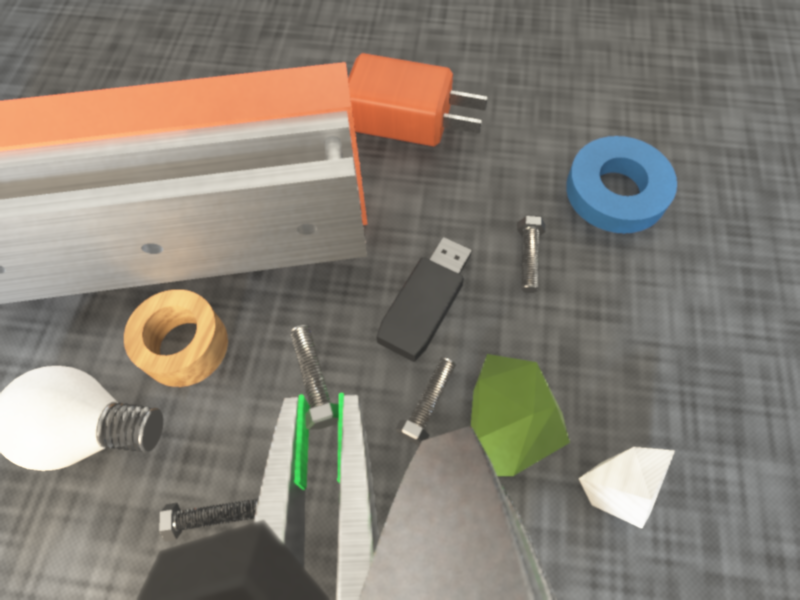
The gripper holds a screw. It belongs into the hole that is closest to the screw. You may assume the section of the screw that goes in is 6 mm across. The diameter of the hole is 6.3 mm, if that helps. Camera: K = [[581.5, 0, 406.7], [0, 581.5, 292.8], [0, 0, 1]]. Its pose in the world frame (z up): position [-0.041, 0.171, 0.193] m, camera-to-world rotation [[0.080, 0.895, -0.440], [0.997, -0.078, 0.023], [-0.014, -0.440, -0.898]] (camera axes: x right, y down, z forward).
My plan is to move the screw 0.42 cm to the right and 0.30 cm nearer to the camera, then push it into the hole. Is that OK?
Not yet. Swing the screw's rear end 10 degrees to the left, pivoting on its tip. Then make that move, and guide it straight in.

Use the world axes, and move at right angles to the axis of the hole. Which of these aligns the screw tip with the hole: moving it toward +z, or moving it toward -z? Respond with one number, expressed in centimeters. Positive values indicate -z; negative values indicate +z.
-0.24

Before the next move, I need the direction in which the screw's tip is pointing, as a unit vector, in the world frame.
[-0.97, -0.24, 0.02]

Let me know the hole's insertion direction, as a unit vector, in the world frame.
[-1.00, -0.06, 0.00]

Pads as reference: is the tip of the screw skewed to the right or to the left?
left
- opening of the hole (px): (306, 229)
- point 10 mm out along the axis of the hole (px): (309, 256)
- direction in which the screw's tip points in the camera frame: [-0.32, -0.86, 0.41]
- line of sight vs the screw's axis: 66 degrees
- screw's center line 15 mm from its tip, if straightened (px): (303, 378)
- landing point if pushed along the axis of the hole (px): (293, 235)
